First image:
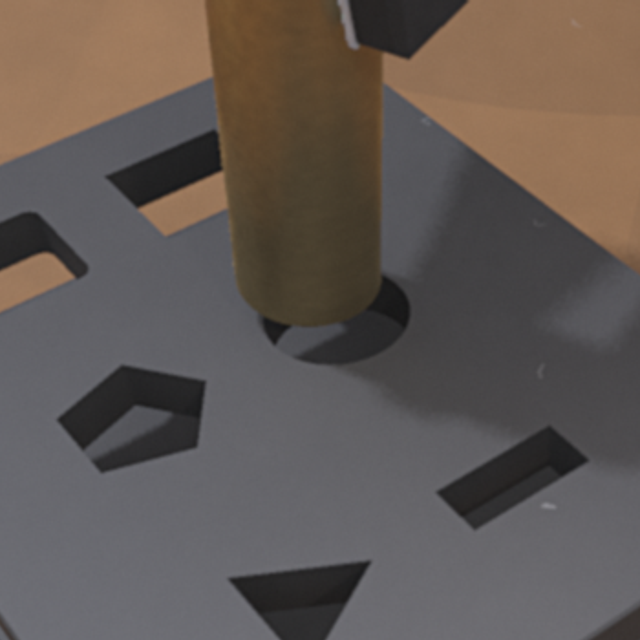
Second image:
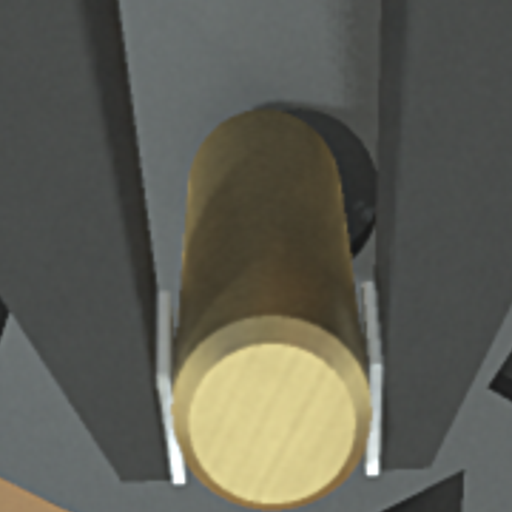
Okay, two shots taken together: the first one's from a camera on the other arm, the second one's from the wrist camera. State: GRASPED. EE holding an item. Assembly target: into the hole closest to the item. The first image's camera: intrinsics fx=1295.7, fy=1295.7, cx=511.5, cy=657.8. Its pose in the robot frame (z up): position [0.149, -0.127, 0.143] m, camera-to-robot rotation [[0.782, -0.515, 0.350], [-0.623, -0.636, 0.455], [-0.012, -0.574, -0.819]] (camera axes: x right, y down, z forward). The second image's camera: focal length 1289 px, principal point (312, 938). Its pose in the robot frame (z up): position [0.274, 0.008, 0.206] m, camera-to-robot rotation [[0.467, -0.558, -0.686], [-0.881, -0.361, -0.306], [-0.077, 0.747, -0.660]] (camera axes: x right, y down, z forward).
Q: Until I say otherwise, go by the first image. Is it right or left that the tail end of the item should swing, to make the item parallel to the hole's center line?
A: Left
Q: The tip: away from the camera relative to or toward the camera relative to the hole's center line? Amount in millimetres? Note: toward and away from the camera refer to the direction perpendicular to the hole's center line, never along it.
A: Away, 3.6 mm
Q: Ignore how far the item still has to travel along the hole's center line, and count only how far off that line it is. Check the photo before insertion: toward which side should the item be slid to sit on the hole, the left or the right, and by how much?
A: The right, 3.0 mm
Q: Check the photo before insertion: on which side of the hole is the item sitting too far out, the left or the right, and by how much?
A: The left, 3.0 mm
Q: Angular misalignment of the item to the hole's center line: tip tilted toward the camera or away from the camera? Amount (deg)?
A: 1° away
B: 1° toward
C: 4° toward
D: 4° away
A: D
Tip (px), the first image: (309, 285)
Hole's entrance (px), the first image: (336, 314)
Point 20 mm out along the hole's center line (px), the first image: (316, 180)
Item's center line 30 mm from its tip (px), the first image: (298, 77)
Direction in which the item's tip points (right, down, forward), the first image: [-0.09, 0.53, 0.84]
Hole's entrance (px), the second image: (302, 197)
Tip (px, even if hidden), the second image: (264, 191)
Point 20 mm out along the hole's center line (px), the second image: (287, 261)
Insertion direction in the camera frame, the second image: [0.08, -0.75, 0.66]
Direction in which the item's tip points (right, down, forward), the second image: [-0.04, -0.75, 0.66]
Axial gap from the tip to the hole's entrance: 2.3 mm
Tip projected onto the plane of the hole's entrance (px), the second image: (266, 185)
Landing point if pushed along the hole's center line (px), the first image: (311, 299)
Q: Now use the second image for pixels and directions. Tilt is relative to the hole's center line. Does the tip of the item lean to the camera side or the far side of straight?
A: It leans to the far side, by 2°.
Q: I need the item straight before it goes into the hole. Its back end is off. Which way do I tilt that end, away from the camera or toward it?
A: Away from the camera.
